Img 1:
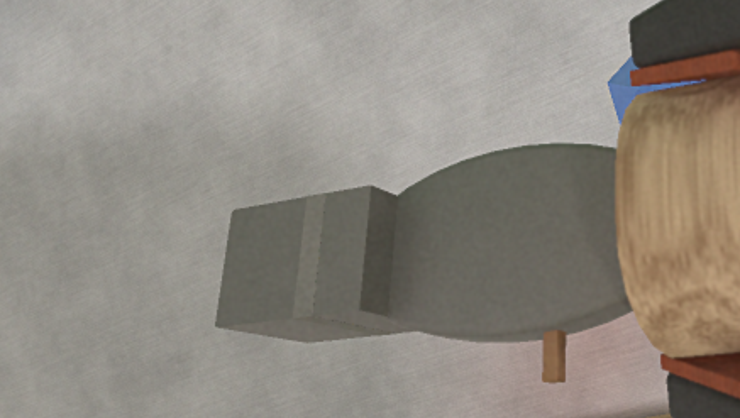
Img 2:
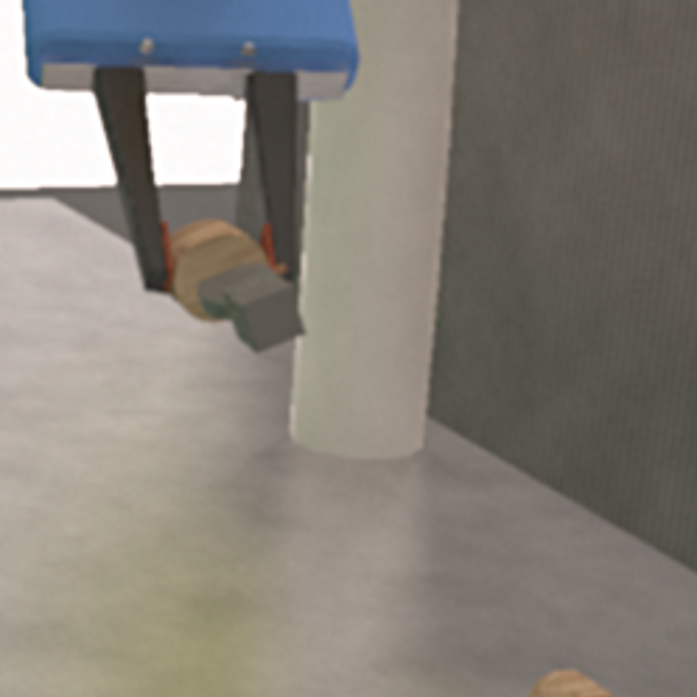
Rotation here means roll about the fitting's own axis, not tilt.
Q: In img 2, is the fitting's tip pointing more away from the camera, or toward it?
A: Toward

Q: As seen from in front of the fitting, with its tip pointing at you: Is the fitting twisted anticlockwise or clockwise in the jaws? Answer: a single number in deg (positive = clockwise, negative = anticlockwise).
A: -22

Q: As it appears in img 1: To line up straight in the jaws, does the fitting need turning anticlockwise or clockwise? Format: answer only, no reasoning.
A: Anticlockwise
